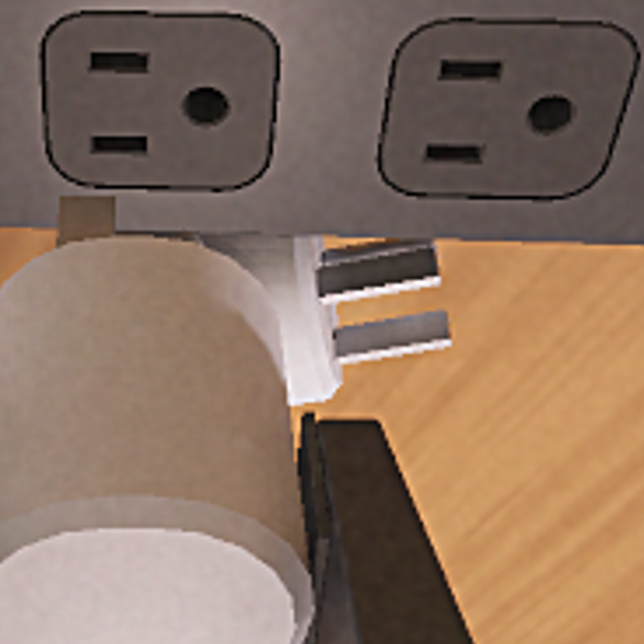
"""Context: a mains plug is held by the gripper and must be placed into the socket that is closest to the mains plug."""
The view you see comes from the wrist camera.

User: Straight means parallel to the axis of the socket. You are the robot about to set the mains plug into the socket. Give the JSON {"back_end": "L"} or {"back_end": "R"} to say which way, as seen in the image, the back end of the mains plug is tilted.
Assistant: {"back_end": "R"}
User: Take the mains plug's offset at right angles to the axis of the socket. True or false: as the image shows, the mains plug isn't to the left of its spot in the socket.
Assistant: False
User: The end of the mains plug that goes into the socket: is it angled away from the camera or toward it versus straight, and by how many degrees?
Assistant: Away from the camera, 5.8°
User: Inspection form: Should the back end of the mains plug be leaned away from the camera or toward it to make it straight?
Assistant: The back end should be leaned 5.8° away from the camera.
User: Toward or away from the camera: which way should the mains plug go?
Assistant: Toward the camera
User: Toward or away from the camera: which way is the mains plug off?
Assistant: Away from the camera
